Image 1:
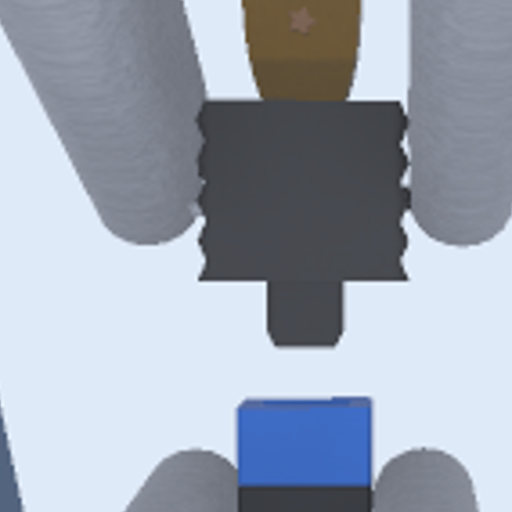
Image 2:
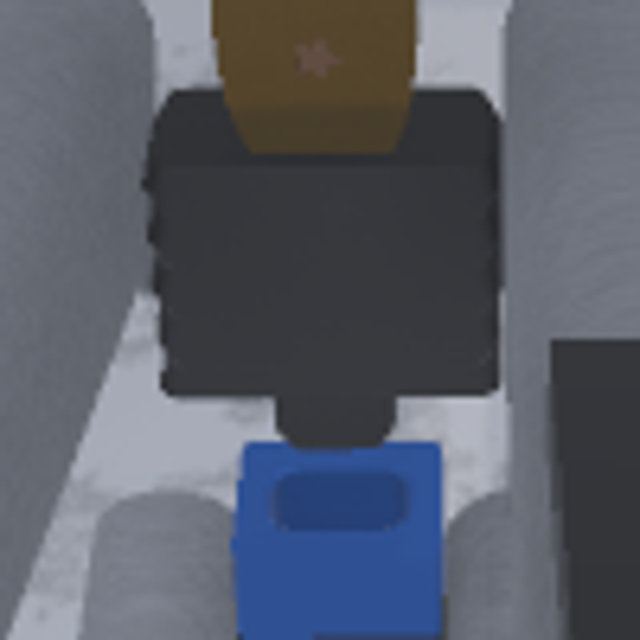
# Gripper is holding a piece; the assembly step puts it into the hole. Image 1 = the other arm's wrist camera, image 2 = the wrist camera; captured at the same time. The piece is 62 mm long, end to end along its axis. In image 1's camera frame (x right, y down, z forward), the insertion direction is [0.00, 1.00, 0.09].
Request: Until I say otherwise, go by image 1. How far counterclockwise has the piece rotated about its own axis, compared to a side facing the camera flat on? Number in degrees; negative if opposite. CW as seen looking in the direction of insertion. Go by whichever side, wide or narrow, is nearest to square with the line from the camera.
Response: -4
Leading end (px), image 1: [306, 346]
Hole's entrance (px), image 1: [306, 402]
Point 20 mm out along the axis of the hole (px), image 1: [305, 213]
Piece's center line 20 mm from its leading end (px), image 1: [304, 155]
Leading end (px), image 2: [336, 430]
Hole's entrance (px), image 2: [339, 496]
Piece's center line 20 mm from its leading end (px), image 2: [326, 194]
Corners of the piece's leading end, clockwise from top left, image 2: [289, 412], [386, 411], [384, 449], [286, 450]
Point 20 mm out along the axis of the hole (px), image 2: [330, 268]
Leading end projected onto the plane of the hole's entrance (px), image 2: [339, 496]
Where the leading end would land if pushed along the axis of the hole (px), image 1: [306, 402]
